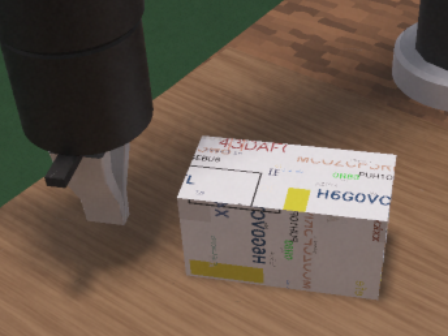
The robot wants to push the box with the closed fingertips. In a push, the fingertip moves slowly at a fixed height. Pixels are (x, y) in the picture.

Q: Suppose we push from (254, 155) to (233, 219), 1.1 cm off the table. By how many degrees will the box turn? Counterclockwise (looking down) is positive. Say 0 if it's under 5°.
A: 30
